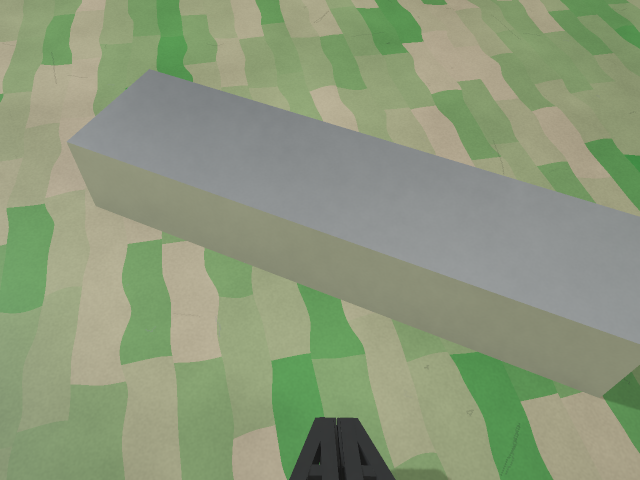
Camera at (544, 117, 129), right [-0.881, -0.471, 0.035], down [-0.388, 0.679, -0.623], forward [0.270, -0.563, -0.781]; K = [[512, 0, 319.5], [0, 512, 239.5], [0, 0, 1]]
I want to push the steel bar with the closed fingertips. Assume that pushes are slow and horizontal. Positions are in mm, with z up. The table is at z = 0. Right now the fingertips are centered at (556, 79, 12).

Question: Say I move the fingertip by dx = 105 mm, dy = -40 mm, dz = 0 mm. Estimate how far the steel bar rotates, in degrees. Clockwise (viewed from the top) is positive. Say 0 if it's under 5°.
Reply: 7

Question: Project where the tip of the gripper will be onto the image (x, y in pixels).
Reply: (104, 160)
